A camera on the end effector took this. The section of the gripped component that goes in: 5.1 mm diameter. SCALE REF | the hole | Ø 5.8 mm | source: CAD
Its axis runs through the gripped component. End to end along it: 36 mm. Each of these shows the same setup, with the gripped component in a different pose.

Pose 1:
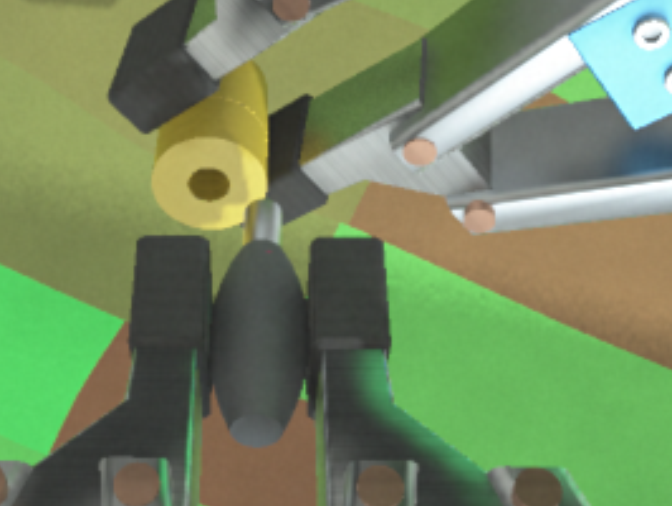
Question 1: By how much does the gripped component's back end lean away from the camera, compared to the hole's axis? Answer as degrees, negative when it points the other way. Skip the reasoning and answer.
+1

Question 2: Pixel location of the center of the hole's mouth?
(209, 185)

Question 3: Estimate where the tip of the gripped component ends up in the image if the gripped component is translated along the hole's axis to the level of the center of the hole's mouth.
(263, 174)

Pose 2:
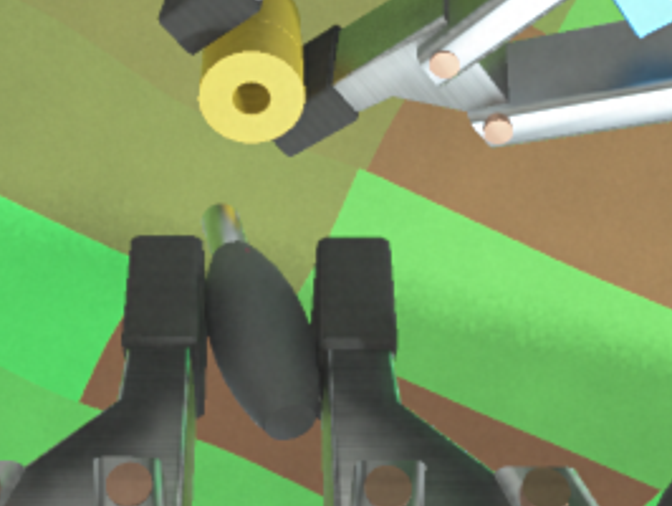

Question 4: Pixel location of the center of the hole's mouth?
(251, 98)

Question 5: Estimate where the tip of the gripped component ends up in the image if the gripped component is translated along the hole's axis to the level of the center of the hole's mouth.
(225, 100)
